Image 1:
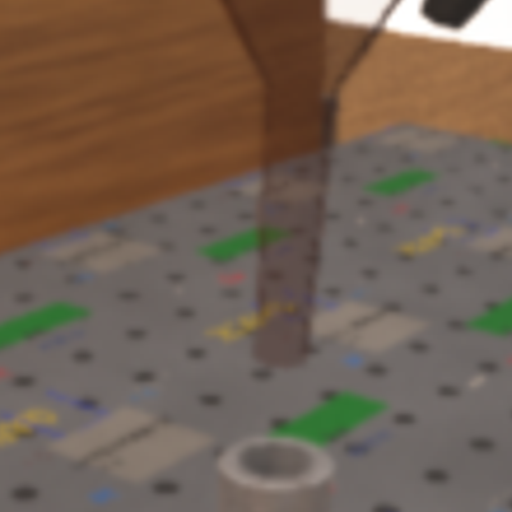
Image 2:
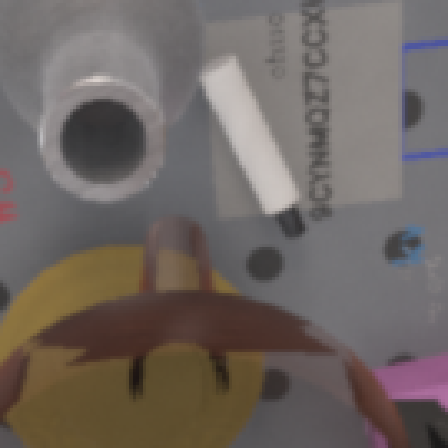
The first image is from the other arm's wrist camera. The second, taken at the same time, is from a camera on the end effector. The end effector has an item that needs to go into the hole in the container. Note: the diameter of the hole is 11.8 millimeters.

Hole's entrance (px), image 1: (276, 460)
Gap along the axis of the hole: 10.7 mm
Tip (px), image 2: (176, 245)
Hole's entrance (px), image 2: (103, 142)
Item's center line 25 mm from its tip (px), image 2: (177, 322)

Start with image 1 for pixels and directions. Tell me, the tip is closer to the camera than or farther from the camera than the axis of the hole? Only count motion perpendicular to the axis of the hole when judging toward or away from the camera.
Farther

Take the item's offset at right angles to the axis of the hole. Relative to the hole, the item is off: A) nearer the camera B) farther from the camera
B
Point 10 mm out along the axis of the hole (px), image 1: (278, 398)

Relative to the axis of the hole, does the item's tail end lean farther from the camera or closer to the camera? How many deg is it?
3° closer

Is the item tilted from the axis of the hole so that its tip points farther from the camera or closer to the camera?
Farther
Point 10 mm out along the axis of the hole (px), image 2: (104, 165)
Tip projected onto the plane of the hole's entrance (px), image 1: (278, 420)
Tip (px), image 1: (281, 357)
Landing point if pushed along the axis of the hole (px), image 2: (171, 217)
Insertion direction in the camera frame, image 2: [-0.05, -0.53, 0.85]

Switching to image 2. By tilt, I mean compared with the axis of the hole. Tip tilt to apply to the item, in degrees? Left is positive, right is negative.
+3°

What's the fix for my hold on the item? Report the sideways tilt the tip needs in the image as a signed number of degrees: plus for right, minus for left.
-3°
